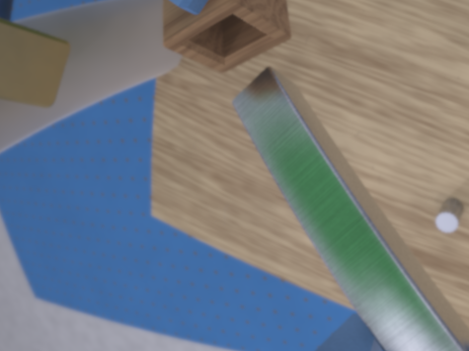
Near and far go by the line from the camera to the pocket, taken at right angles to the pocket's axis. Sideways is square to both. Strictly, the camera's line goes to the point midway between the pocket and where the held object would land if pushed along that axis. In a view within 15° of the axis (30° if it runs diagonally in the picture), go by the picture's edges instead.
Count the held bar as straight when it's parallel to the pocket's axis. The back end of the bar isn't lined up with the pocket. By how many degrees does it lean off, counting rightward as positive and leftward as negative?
+17°
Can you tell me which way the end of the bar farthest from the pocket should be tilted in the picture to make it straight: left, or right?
Left
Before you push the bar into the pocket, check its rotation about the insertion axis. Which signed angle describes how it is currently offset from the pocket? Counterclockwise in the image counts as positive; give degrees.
-3°
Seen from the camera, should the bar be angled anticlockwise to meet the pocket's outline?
Yes
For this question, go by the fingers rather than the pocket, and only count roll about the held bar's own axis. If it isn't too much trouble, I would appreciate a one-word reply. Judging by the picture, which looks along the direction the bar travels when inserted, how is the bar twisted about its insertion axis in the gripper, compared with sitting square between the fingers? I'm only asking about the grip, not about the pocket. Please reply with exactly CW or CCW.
CCW
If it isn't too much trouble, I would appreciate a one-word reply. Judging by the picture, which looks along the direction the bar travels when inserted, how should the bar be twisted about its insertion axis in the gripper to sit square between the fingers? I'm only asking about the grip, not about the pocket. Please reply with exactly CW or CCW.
CW
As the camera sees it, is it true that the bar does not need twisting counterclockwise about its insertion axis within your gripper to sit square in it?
Yes
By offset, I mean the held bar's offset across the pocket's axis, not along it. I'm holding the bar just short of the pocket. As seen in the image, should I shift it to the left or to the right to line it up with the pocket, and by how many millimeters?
To the left, 8.4 mm
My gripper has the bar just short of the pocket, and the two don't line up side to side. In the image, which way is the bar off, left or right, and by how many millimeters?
Right, 8.4 mm
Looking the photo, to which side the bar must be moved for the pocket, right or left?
Left
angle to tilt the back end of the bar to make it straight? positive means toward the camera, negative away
-17°
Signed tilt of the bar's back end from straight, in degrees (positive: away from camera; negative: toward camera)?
-17°
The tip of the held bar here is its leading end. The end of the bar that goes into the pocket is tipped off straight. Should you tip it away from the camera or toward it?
toward
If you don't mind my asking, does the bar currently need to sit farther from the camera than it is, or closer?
closer
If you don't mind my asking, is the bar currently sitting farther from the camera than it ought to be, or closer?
farther
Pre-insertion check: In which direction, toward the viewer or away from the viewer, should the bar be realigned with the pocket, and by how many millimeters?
Toward the viewer, 13.0 mm
